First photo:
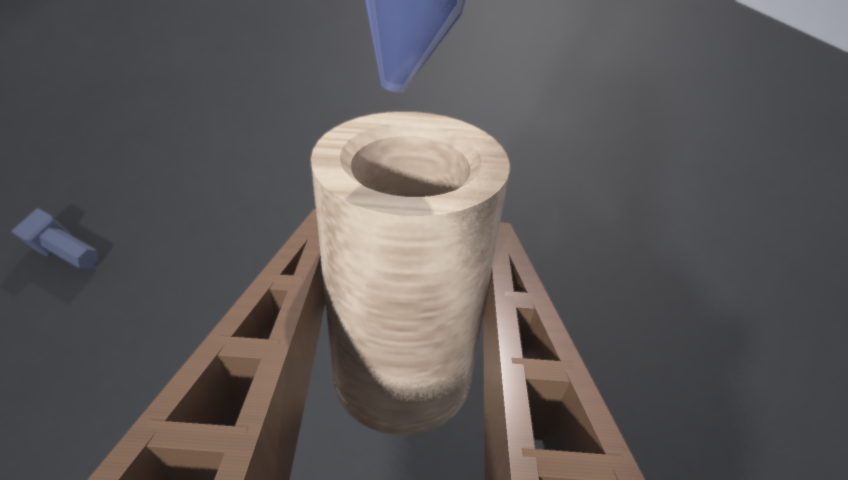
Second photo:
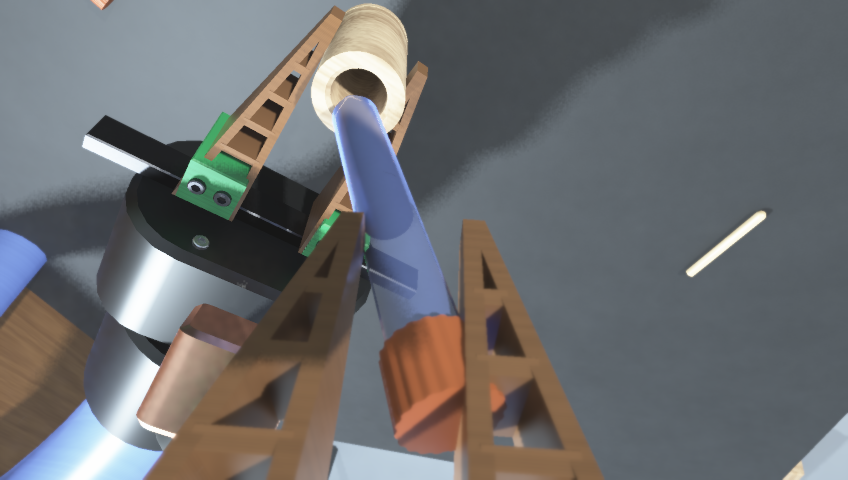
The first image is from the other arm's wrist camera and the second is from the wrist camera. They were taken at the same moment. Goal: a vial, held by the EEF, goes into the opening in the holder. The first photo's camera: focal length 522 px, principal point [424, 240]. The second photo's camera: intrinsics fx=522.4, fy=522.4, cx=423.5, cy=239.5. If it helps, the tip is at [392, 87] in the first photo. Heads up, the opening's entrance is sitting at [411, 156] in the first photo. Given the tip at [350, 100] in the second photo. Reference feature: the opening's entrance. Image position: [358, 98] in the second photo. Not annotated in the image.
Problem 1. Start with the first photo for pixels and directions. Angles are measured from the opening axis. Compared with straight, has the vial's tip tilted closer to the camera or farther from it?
Closer to the camera.
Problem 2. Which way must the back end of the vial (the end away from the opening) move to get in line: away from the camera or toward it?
Toward it
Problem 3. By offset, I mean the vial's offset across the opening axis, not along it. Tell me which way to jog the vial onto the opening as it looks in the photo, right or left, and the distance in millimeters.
Right, 2.3 millimeters
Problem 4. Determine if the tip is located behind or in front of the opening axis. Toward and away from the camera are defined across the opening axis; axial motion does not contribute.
behind
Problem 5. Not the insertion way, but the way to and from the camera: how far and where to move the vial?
1.8 mm closer to the camera
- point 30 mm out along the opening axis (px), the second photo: [345, 158]
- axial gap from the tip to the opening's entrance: 7.6 mm
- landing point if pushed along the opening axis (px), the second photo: [353, 87]
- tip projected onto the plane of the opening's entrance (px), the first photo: [392, 147]
